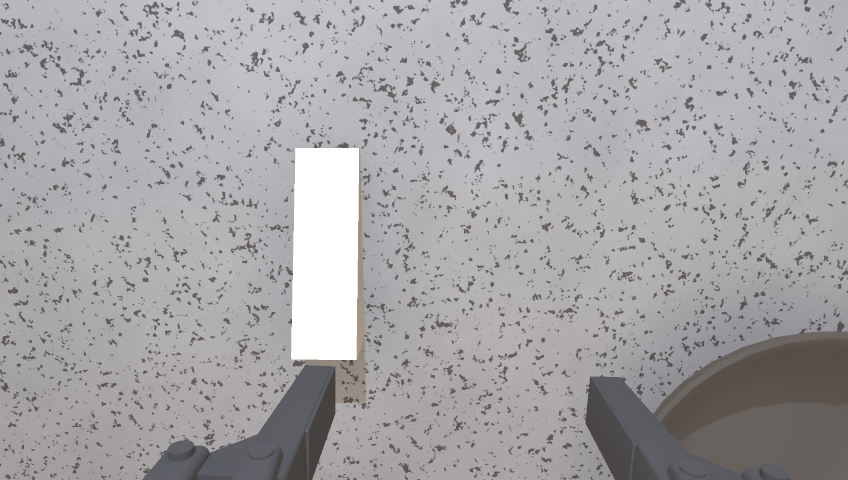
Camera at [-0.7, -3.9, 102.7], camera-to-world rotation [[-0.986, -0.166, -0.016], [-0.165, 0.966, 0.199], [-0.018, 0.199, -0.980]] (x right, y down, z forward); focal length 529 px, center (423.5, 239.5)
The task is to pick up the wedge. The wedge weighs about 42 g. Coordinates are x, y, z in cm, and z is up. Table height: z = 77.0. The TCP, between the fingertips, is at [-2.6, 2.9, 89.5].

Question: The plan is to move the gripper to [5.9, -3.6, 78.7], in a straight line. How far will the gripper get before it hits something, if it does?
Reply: All the way

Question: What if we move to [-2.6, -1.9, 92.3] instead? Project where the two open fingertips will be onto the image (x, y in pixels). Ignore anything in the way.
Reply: [342, 238] and [681, 251]

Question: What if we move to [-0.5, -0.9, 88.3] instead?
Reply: [285, 234] and [530, 243]

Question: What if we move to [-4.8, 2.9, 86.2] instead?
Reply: [419, 353] and [624, 361]
